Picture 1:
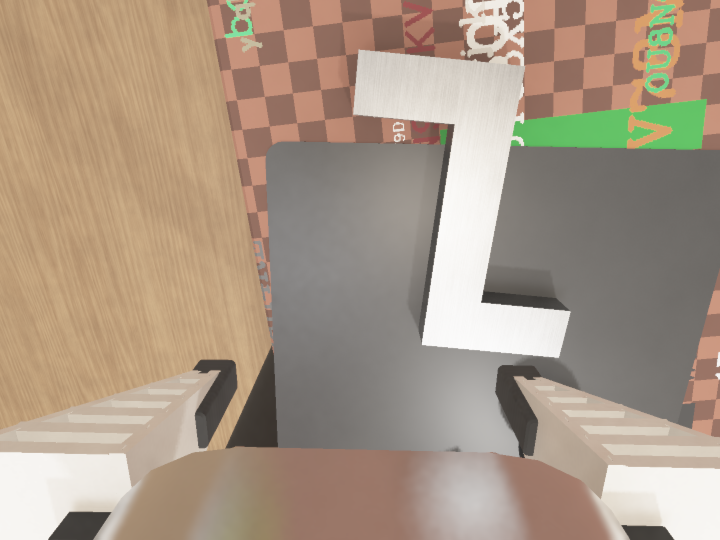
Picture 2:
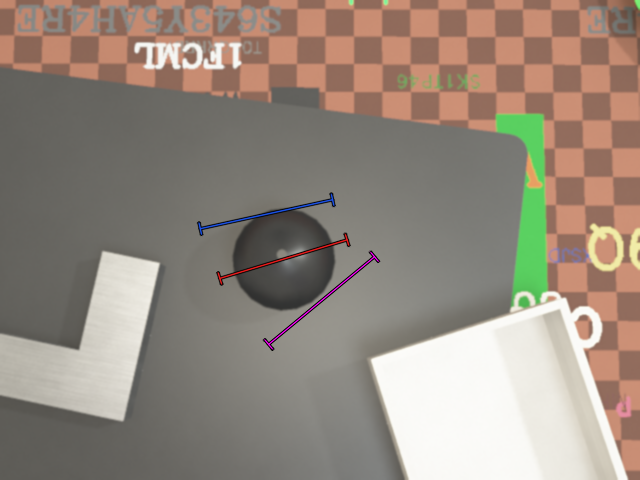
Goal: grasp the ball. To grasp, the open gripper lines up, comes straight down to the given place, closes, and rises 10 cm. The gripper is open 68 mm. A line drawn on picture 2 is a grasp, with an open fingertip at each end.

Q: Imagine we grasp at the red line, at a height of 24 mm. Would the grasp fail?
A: No
